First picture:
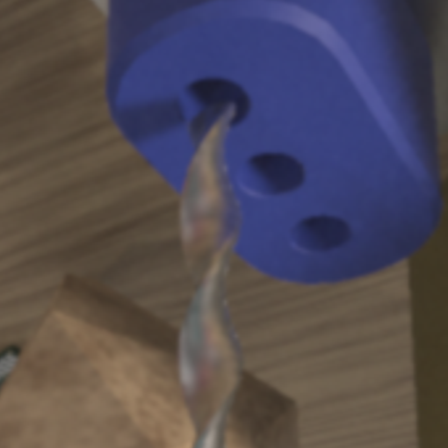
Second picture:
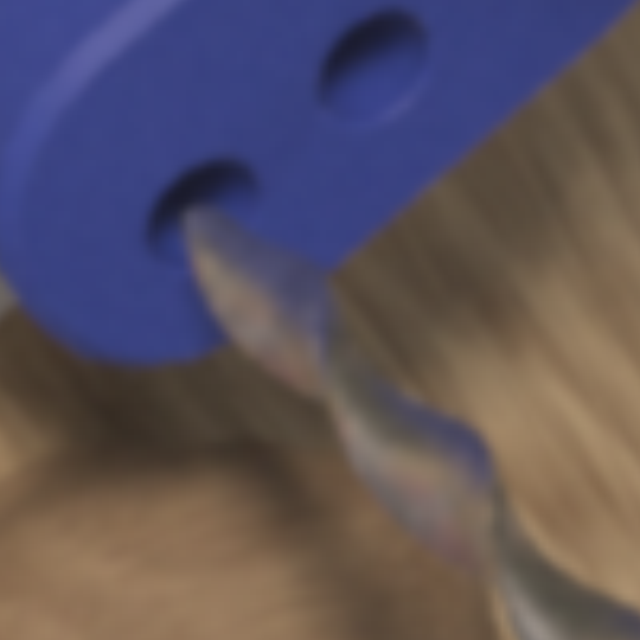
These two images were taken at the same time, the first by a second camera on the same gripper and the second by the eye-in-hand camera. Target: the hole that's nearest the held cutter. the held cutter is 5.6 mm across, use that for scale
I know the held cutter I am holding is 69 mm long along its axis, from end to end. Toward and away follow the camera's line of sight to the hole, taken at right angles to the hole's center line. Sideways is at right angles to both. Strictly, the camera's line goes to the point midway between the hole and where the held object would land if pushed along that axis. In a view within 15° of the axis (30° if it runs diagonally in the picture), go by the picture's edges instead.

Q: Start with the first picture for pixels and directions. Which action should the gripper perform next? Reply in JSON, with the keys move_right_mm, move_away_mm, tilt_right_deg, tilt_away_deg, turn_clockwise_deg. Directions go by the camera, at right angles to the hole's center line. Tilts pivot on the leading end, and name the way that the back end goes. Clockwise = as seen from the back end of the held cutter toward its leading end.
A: {"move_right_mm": 0.2, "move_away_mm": 0.1, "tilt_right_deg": 0, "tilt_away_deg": 0, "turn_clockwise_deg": 0}
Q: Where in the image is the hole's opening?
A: (213, 105)
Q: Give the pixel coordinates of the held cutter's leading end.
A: (210, 118)
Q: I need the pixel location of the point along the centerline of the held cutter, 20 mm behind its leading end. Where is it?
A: (210, 311)
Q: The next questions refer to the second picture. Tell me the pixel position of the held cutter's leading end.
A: (217, 235)
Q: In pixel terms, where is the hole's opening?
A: (205, 216)
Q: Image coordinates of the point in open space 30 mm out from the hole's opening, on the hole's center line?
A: (539, 580)
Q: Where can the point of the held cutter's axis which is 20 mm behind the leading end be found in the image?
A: (430, 469)
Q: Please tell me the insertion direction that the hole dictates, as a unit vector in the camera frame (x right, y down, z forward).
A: [-0.48, -0.55, 0.69]
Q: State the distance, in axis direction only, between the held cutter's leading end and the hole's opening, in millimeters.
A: 1.4
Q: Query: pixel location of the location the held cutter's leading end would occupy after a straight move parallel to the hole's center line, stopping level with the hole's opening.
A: (203, 220)
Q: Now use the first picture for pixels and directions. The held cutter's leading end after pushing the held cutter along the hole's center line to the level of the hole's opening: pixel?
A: (210, 104)
